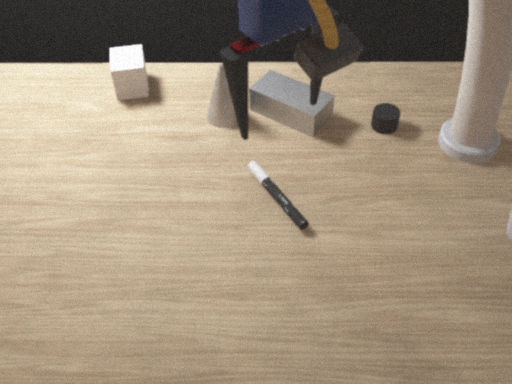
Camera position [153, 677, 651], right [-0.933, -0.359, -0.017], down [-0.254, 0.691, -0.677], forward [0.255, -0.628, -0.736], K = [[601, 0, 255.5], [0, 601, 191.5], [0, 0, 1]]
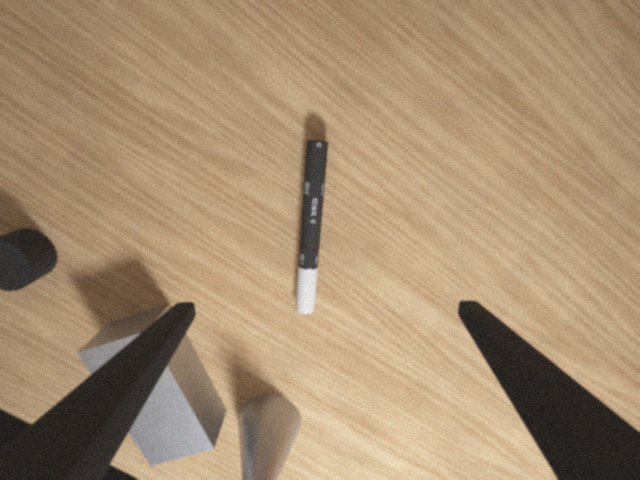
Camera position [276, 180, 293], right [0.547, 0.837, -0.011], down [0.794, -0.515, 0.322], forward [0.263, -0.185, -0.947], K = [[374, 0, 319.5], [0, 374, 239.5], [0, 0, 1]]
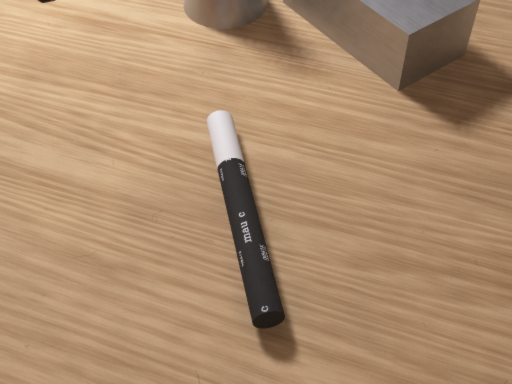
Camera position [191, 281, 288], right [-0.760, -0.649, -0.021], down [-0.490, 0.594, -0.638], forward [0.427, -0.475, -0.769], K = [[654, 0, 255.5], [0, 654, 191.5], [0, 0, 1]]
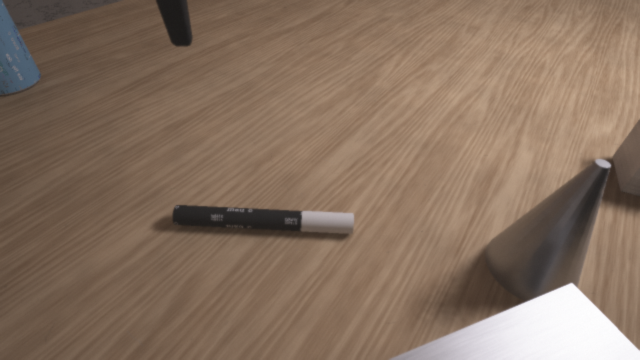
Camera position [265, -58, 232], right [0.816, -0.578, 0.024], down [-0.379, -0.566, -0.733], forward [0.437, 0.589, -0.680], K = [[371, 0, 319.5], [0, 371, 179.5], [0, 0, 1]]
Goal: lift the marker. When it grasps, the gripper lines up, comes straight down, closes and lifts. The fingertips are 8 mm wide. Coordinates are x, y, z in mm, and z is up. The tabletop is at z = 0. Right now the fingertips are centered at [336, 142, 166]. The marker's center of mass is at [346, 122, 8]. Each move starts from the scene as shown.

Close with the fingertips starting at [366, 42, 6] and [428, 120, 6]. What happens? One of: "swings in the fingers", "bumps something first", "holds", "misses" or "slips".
holds

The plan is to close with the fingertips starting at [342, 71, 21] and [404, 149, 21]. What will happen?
The fingers miss it, and close on air.

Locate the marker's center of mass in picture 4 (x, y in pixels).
[264, 219]

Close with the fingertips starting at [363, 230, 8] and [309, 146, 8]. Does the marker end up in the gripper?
No.

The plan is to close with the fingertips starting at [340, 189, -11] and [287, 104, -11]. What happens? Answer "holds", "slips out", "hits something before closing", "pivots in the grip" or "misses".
hits something before closing

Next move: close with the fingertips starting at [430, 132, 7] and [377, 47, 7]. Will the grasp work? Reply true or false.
true

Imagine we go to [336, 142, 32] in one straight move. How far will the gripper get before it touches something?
All the way

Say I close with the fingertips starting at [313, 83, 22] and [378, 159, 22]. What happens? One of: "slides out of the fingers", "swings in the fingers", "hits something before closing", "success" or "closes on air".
closes on air
